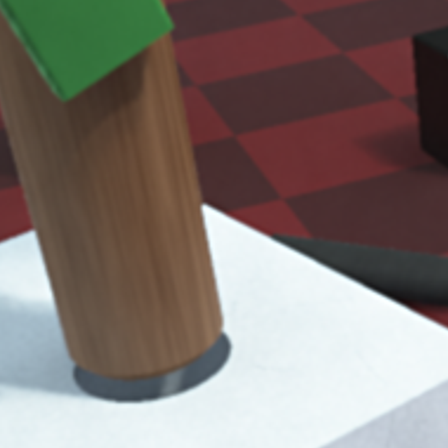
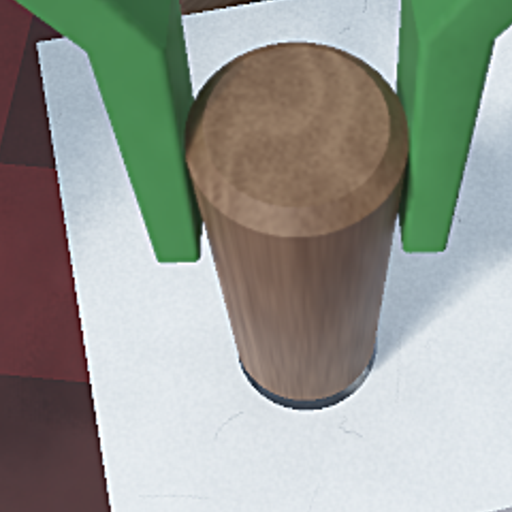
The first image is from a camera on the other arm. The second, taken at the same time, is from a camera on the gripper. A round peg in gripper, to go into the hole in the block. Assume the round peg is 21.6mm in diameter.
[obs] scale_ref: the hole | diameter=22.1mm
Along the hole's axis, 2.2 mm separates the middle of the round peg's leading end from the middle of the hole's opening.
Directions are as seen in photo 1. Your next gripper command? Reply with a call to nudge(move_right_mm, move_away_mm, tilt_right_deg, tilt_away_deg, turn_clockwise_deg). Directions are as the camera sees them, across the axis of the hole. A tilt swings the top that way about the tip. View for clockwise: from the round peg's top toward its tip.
nudge(0.1, 0.2, 0, 0, 0)
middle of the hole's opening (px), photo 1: (152, 358)
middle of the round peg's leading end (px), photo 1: (148, 345)
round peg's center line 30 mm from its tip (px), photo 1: (101, 138)
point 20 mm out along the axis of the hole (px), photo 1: (122, 227)
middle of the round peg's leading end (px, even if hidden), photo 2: (305, 337)
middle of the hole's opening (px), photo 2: (307, 342)
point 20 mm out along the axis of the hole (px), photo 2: (305, 294)
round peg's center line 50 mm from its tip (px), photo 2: (298, 176)
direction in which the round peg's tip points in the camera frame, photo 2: [-0.02, 0.33, 0.94]
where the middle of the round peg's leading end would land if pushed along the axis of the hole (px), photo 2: (305, 341)
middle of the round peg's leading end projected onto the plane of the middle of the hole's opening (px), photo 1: (151, 359)
